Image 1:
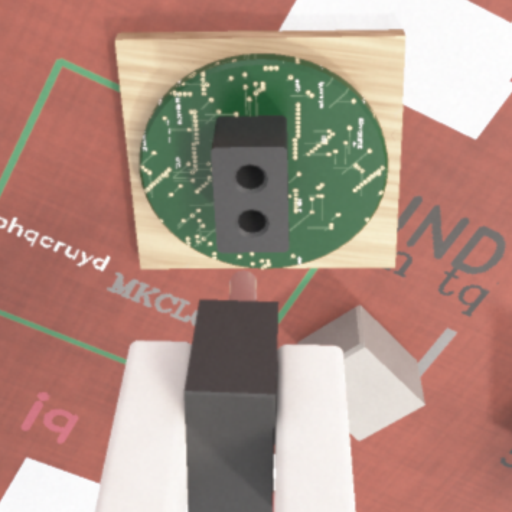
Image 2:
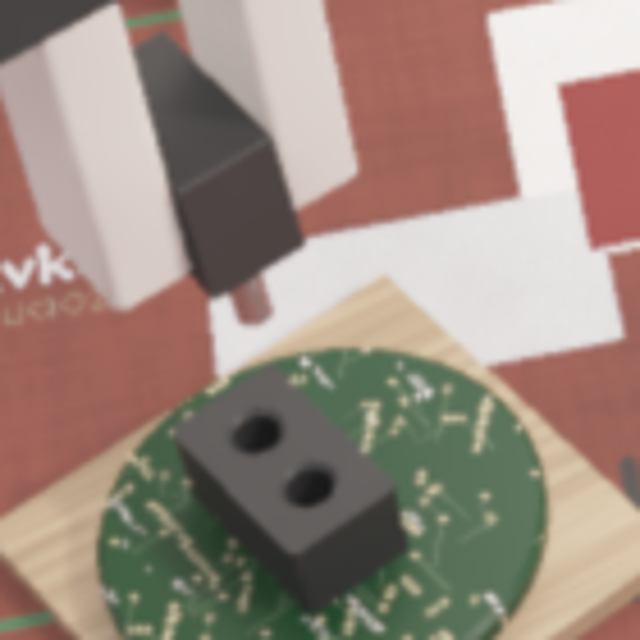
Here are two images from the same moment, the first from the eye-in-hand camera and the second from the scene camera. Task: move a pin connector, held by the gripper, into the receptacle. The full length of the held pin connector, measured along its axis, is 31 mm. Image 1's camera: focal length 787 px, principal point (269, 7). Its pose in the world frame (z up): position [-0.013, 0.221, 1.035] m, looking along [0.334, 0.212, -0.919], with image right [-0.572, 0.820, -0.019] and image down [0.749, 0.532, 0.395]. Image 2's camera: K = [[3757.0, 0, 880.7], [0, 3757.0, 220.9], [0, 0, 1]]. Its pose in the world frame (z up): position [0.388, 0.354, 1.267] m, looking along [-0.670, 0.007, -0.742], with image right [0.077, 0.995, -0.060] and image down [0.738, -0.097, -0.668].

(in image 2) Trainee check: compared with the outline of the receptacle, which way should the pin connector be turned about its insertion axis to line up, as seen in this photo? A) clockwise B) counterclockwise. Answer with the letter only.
B
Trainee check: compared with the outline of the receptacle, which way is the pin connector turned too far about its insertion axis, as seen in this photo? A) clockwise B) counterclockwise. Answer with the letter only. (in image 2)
A
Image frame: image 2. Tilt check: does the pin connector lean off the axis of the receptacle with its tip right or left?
right
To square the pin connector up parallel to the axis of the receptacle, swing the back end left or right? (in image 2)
right
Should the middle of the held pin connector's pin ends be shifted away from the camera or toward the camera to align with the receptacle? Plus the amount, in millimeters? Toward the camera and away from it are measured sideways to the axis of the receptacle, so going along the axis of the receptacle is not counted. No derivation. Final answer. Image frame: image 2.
1 mm toward
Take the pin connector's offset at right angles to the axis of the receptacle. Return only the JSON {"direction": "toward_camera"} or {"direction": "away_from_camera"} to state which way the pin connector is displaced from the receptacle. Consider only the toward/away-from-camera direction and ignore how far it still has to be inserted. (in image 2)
{"direction": "away_from_camera"}
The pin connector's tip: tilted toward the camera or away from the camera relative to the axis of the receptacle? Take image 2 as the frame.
toward
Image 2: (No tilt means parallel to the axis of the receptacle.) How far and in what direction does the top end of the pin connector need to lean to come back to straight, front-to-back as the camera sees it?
2° toward the camera
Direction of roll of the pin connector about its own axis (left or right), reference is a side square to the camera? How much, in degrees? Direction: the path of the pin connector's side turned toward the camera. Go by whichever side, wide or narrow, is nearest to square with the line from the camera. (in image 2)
19° right
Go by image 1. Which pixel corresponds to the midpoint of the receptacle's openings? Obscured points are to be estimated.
(251, 201)
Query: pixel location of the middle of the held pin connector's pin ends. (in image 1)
(243, 307)
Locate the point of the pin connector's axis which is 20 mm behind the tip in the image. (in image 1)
(235, 397)
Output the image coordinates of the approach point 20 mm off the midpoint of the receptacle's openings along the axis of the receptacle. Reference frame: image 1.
(246, 264)
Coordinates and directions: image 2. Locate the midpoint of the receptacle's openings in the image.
(282, 457)
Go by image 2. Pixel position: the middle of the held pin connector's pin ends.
(229, 286)
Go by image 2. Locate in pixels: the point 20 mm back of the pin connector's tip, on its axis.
(192, 174)
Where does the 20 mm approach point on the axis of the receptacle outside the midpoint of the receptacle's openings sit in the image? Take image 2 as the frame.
(253, 358)
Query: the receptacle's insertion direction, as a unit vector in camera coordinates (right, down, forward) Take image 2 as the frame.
[0.06, 0.67, 0.74]
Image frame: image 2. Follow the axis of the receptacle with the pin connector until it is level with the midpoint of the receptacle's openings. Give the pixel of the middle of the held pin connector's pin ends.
(277, 452)
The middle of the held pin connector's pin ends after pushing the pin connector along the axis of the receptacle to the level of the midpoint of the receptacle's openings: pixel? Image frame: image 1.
(250, 197)
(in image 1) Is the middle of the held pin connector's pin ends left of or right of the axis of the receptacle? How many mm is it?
0 mm
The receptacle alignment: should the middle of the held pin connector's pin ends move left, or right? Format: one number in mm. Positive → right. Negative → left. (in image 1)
0
